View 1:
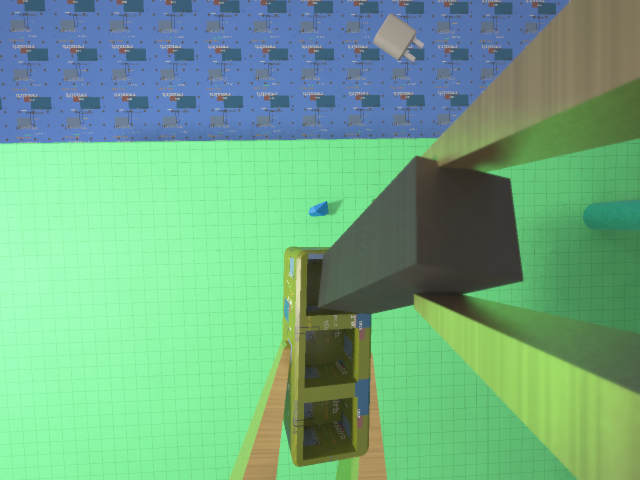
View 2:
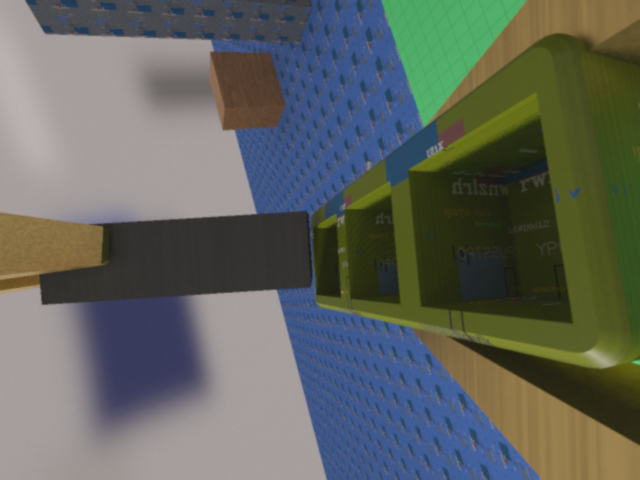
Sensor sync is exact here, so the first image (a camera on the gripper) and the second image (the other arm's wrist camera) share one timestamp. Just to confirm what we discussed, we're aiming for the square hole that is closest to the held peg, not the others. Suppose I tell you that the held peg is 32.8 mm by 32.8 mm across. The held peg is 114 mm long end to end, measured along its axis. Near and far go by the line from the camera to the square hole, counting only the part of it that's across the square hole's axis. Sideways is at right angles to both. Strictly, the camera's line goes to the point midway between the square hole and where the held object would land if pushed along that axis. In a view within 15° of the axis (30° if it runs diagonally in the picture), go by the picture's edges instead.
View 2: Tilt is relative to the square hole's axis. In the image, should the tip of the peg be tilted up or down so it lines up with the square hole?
down
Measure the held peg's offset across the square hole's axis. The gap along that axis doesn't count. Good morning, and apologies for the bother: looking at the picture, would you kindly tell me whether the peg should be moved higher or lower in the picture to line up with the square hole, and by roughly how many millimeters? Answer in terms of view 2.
Lower, by 6 mm
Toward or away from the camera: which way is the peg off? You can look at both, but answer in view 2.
Away from the camera
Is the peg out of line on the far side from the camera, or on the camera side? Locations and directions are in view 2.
On the far side from the camera, 3 mm.
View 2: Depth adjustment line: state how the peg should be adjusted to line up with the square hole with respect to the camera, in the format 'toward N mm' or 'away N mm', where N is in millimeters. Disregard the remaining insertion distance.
toward 3 mm
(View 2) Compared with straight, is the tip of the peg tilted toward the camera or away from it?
The tip is tilted 18° toward the camera.
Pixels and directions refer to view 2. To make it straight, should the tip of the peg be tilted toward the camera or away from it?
The tip should be tilted 18° away from the camera.
